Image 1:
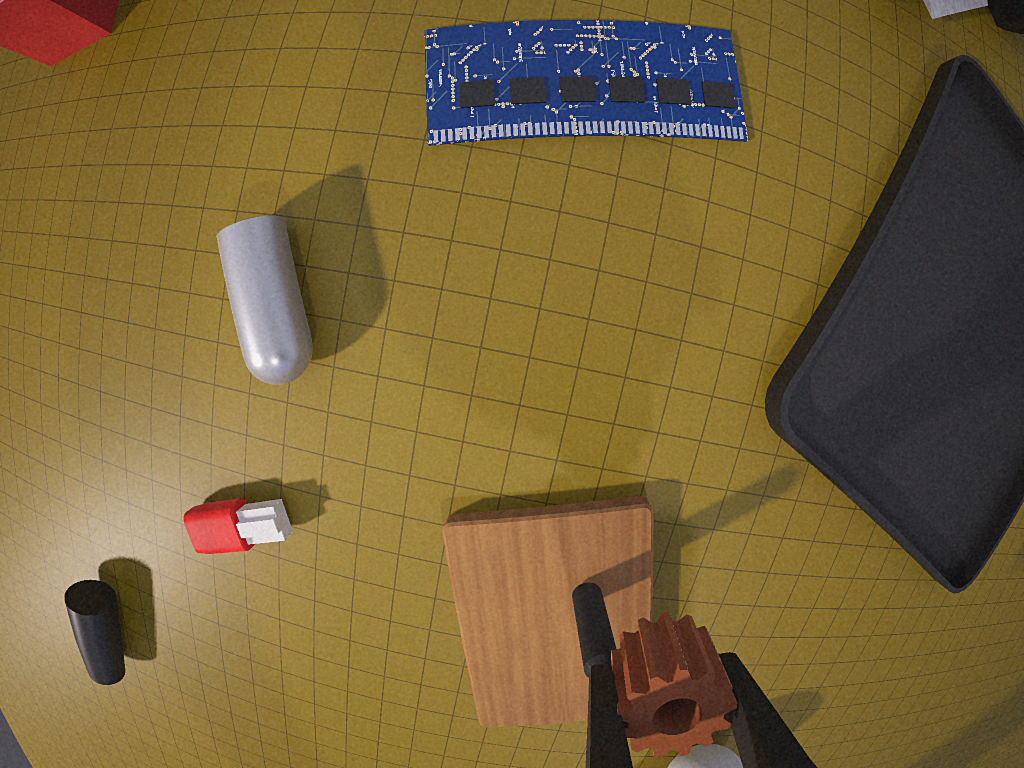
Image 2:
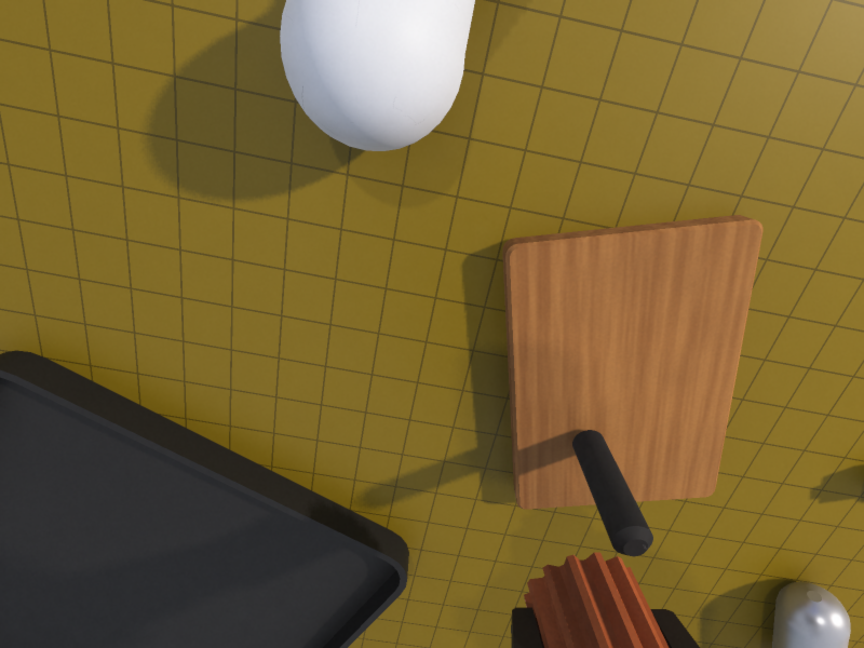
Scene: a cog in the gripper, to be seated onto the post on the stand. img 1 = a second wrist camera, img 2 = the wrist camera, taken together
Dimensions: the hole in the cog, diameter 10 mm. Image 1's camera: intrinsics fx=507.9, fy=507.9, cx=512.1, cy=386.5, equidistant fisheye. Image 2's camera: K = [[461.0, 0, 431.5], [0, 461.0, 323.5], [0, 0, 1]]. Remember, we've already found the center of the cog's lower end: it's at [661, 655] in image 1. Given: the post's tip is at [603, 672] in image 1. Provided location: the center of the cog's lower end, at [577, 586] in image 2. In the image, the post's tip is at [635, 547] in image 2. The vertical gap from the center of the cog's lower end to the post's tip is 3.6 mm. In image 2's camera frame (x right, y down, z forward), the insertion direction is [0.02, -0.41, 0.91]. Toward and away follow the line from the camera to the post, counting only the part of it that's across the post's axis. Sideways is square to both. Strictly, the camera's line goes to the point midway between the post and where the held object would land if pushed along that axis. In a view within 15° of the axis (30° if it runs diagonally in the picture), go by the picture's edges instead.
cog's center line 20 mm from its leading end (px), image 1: [675, 708]
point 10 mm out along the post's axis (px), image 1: [609, 700]
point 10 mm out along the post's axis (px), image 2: [655, 590]
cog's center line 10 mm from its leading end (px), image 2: [595, 635]
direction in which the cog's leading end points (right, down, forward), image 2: [-0.09, -0.50, 0.86]
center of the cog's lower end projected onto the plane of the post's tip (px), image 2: [573, 571]
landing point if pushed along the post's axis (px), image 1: [658, 645]

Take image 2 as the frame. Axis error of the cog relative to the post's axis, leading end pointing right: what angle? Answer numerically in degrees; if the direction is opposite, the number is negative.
-3

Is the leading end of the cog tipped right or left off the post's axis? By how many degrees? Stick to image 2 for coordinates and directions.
left, 3°

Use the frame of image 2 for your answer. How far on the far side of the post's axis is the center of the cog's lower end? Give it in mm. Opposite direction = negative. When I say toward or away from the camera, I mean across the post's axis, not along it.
2

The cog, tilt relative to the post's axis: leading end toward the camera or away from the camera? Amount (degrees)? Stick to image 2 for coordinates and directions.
toward, 8°

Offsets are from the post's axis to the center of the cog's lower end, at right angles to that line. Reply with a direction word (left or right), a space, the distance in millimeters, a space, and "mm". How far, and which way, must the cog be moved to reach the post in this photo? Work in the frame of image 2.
right 15 mm

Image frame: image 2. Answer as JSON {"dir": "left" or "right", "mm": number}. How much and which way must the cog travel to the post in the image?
{"dir": "right", "mm": 15}

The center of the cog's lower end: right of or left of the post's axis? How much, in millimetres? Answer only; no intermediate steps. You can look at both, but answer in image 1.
right, 14 mm

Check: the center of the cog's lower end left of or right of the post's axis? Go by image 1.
right
